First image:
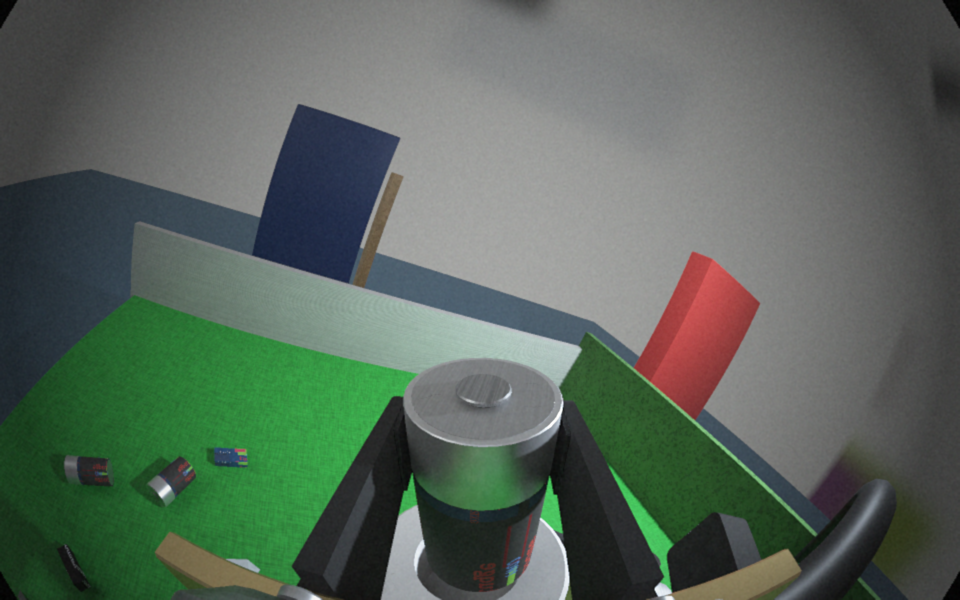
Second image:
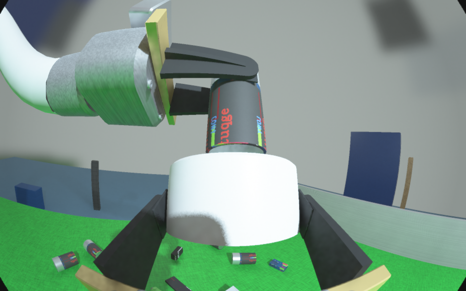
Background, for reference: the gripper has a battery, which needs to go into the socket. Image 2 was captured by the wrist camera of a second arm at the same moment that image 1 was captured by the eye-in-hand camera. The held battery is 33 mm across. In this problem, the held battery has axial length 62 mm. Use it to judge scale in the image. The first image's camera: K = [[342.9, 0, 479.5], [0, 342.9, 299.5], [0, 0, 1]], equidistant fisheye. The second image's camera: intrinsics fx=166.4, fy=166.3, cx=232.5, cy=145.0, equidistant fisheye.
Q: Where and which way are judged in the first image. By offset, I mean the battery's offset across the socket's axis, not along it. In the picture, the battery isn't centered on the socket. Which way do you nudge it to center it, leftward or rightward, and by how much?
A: Leftward, 3.2 mm

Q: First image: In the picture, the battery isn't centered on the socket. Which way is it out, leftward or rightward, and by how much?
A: Rightward, 3.2 mm

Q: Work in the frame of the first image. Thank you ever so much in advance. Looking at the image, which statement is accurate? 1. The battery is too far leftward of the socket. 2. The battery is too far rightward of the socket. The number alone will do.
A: 2
